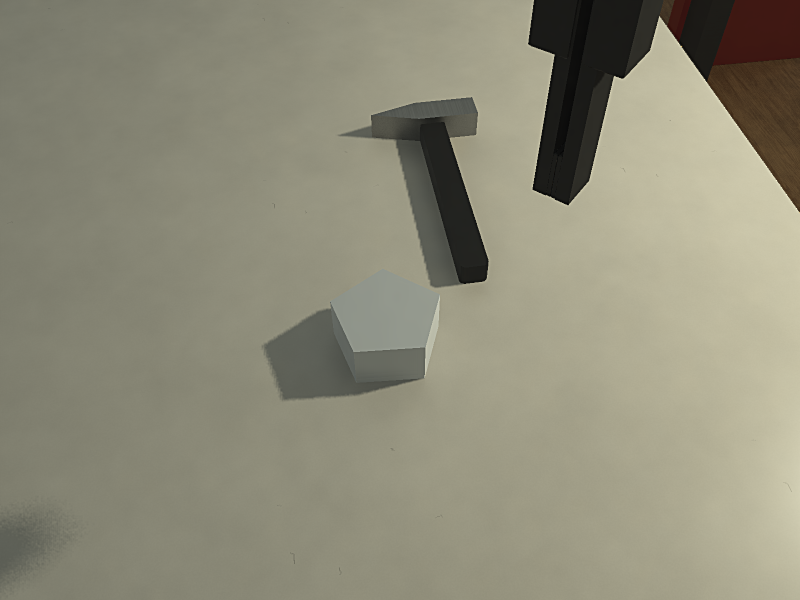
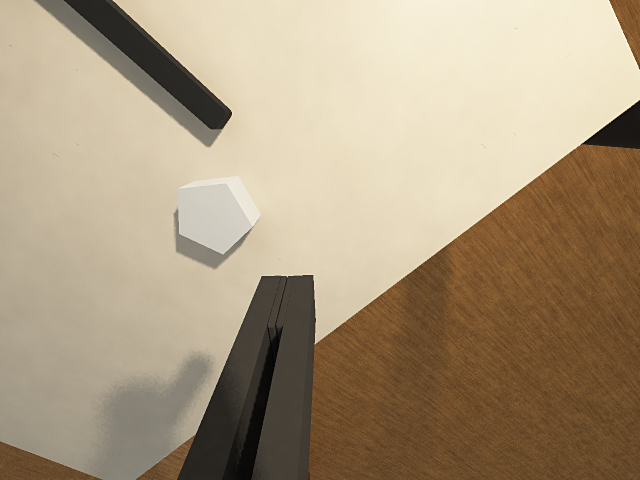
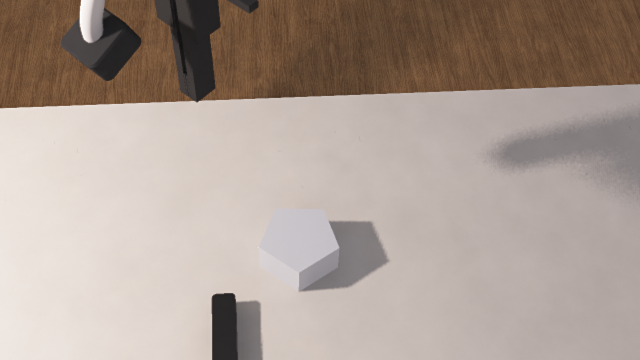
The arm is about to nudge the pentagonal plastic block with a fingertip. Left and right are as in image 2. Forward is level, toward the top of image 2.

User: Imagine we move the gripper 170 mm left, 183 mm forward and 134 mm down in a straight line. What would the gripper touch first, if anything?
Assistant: Nothing
